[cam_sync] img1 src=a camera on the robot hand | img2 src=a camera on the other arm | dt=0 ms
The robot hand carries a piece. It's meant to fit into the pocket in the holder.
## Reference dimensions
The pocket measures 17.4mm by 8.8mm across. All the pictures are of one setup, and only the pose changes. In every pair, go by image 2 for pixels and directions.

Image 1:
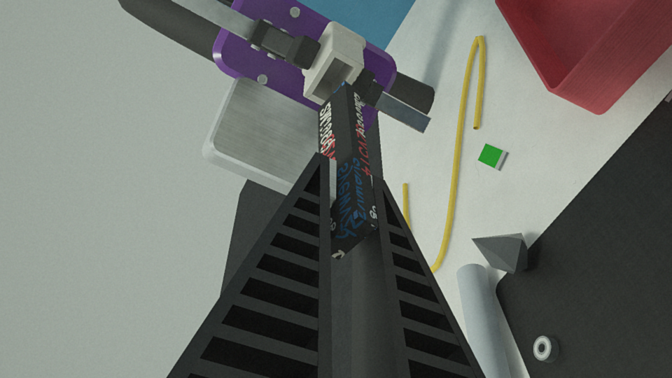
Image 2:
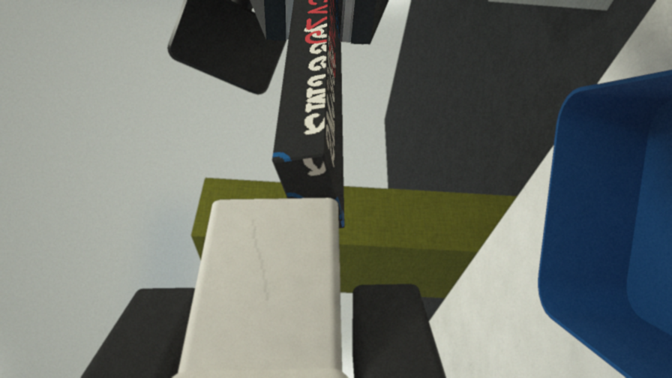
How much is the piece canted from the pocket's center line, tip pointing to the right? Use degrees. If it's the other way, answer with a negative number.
-1

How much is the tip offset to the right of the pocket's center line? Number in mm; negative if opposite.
+3.3

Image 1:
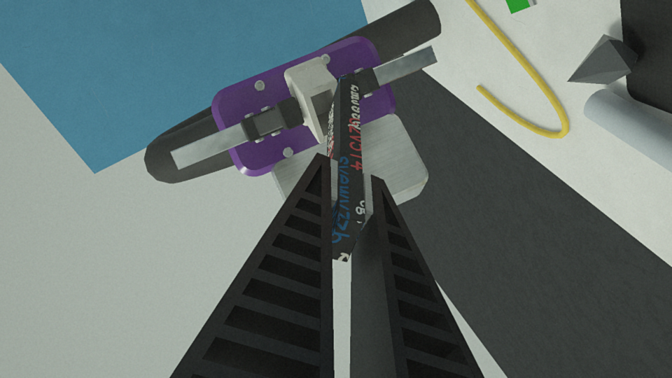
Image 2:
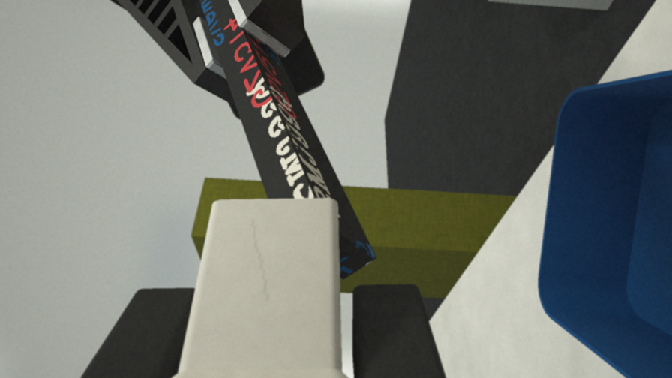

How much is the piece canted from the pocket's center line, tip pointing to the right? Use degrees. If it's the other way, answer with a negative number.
+19

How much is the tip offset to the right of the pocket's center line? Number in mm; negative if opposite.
+7.0

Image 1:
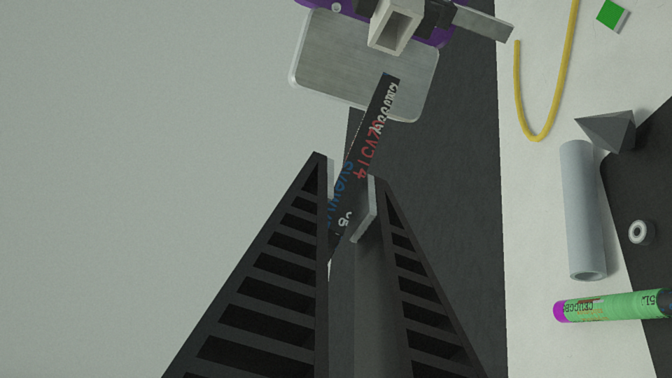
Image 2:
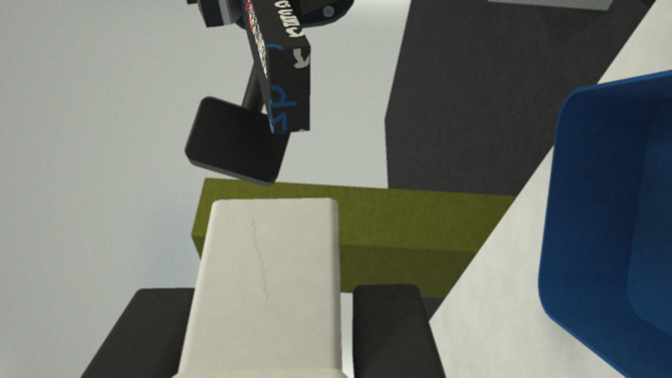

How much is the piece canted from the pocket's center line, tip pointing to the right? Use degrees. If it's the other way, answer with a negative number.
+12

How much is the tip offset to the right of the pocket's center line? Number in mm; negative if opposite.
-0.7
